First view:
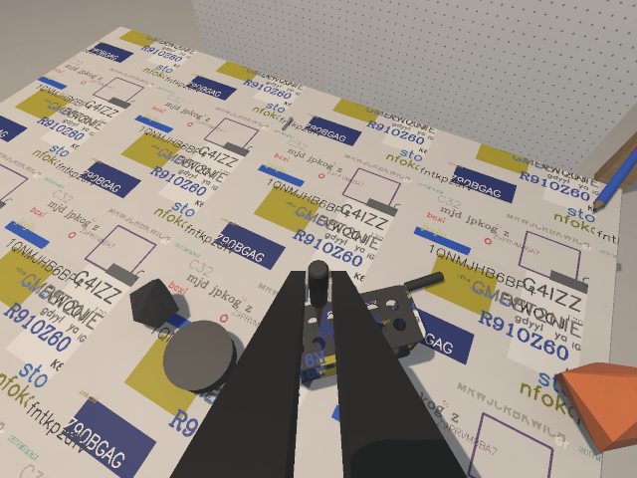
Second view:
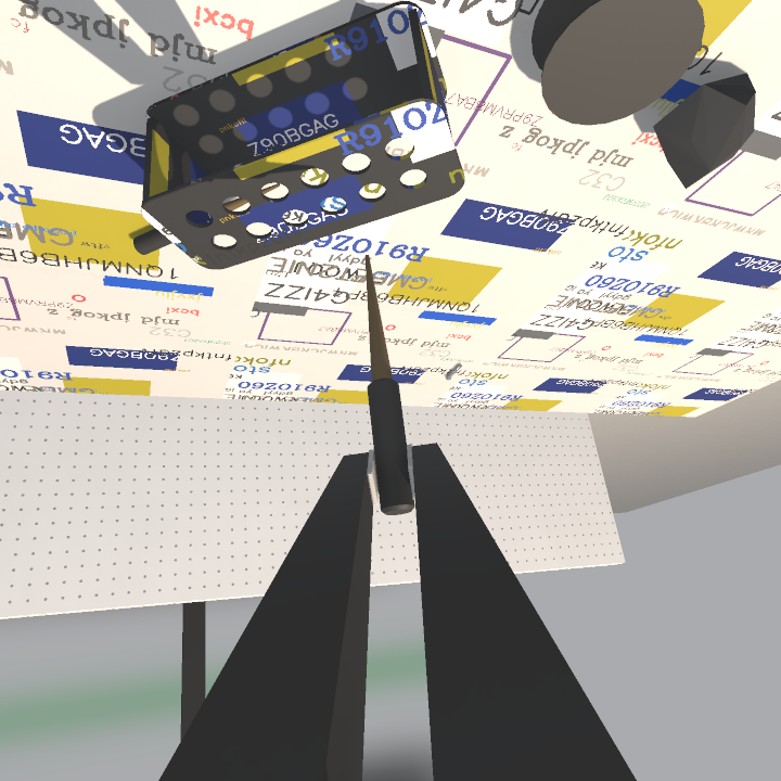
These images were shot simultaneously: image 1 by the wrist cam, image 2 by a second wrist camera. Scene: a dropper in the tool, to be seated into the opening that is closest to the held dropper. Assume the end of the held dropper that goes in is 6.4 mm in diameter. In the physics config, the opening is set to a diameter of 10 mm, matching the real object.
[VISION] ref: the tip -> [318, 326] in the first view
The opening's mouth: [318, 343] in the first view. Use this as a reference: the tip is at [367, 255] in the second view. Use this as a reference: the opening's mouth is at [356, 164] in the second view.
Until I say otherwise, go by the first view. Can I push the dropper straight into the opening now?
Yes. It's lined up and straight, so slide it straight in.
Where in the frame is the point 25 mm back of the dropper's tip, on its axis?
[318, 313]
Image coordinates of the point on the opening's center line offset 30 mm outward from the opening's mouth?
[318, 331]
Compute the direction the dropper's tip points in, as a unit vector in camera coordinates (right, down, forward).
[0.00, 0.53, 0.85]
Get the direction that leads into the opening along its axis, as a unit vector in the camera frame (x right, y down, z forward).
[0.00, 0.53, 0.85]
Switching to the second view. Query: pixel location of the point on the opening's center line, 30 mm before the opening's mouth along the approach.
[364, 235]
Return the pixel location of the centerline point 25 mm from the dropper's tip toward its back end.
[375, 323]
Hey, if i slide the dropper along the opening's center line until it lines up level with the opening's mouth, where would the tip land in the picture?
[356, 166]
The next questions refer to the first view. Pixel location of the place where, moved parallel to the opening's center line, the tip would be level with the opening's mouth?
[318, 342]
